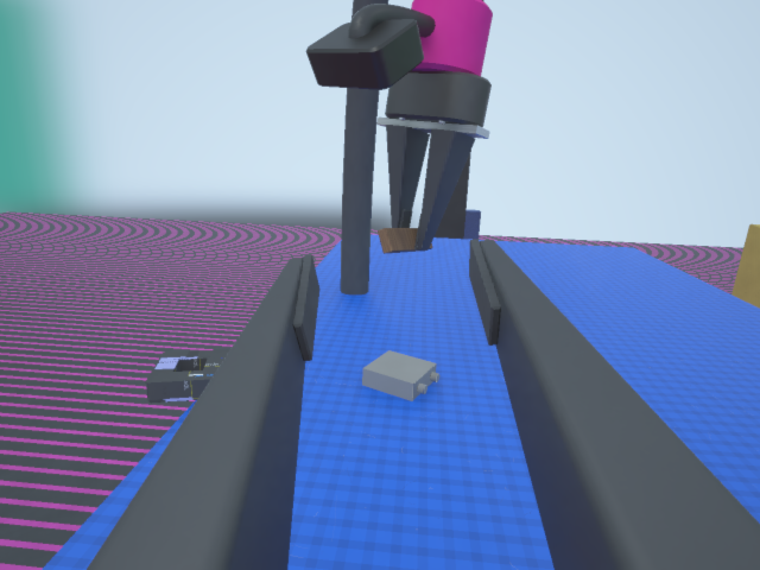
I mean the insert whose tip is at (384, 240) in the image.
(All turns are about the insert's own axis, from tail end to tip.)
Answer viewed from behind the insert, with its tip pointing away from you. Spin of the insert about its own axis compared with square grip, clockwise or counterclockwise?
Clockwise

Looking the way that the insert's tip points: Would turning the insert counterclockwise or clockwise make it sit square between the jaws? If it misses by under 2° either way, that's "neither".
Counterclockwise
